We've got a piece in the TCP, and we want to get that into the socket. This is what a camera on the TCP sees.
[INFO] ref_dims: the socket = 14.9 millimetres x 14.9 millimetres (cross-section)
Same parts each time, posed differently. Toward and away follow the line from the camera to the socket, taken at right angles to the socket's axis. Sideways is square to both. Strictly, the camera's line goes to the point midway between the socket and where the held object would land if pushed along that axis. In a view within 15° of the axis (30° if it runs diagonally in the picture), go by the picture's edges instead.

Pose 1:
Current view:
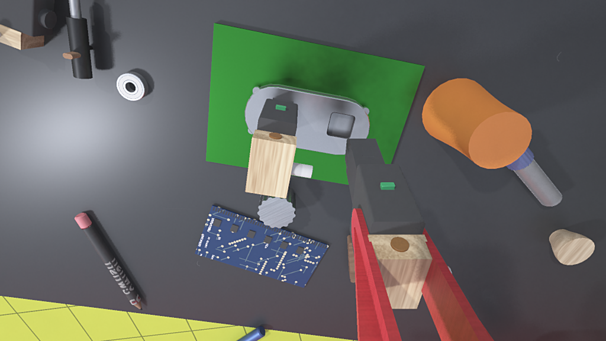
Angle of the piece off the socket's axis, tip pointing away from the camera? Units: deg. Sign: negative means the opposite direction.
-8
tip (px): (358,149)
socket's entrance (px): (340,125)
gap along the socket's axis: 40.2 mm

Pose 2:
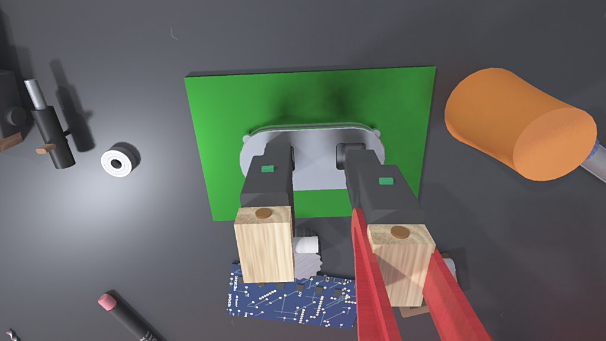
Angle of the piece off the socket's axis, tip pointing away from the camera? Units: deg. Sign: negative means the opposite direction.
0
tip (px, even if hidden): (357,161)
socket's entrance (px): (350,156)
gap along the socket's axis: 4.5 mm

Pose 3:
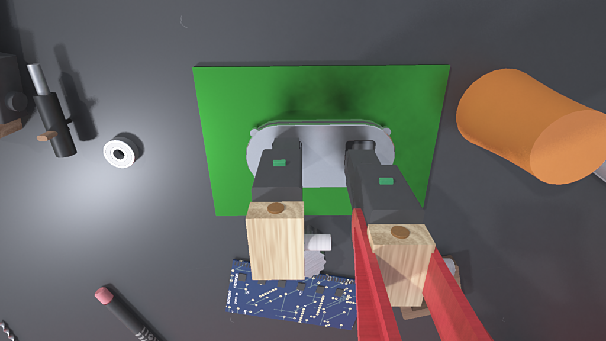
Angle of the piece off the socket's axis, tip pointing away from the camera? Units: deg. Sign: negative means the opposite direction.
0
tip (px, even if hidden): (357,161)
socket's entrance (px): (359,154)
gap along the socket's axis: 2.0 mm

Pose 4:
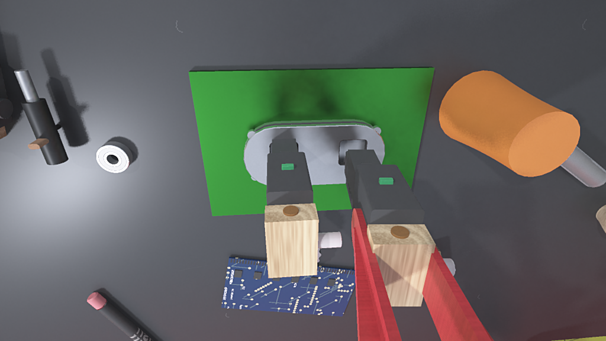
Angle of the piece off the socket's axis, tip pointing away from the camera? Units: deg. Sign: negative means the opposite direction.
4
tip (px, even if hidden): (357,161)
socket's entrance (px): (352,152)
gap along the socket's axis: 11.4 mm

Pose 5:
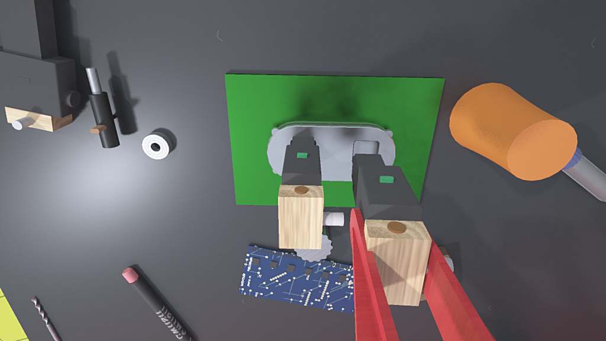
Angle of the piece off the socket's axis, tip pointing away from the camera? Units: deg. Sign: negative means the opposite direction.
3
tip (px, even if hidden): (364,166)
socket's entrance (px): (365,152)
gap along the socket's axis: 27.2 mm

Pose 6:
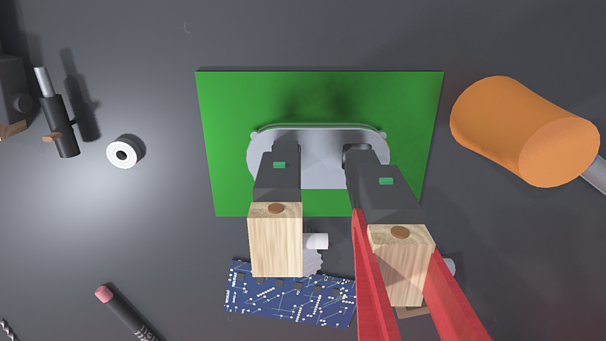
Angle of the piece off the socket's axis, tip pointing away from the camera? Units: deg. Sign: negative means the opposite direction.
0
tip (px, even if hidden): (357,161)
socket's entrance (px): (356,157)
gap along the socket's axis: 6.2 mm

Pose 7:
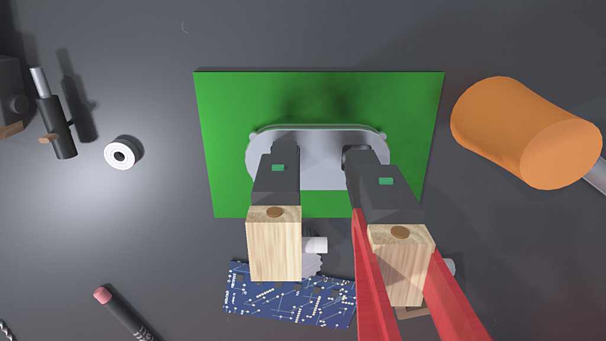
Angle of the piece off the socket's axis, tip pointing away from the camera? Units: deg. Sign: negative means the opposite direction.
0
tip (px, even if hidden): (357,161)
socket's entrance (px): (356,158)
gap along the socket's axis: 4.6 mm

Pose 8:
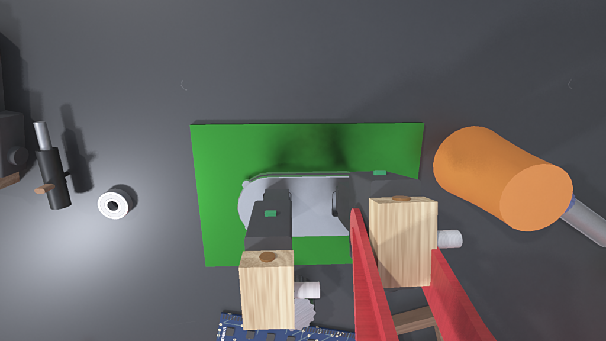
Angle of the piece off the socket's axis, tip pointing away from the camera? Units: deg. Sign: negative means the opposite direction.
11
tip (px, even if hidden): (347,197)
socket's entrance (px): (346,204)
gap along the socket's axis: 3.6 mm
